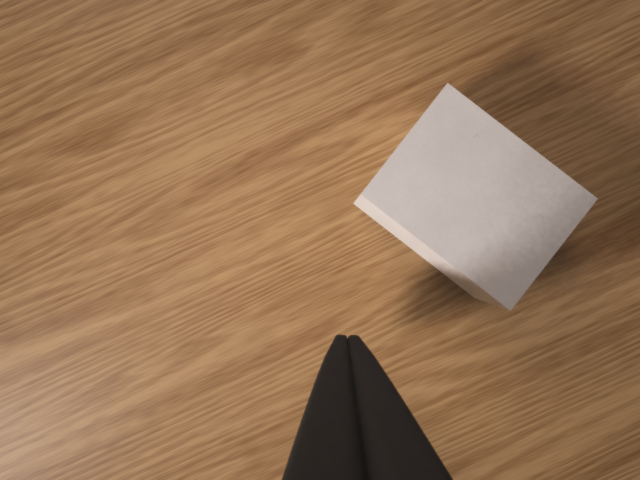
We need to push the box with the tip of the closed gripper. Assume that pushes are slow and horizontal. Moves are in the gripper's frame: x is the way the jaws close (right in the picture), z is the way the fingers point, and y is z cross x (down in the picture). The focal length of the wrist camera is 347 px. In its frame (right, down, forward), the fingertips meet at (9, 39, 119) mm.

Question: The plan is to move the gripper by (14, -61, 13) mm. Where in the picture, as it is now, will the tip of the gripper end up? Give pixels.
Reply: (393, 174)

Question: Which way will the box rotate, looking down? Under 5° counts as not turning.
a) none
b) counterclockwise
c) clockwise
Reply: c

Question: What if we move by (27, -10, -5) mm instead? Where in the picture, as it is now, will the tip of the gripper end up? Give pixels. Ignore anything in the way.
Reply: (432, 338)

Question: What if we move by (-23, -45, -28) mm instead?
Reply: (266, 240)

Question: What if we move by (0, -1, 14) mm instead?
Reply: (344, 334)

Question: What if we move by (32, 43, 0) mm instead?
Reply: (428, 465)
